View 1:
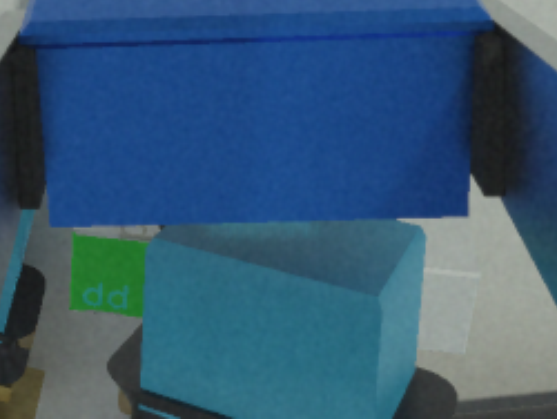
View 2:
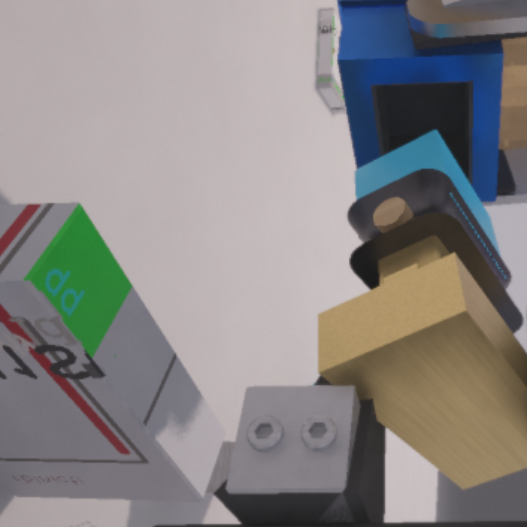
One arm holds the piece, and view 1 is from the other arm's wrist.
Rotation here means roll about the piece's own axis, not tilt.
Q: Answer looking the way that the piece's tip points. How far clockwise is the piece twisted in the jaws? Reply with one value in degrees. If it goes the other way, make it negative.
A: -25
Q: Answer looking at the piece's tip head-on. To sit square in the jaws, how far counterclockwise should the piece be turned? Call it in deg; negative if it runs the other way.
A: 25
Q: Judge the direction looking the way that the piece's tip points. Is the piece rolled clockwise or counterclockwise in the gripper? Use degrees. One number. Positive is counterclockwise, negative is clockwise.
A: 25
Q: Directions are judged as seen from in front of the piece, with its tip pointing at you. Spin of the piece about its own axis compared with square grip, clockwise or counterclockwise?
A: Clockwise
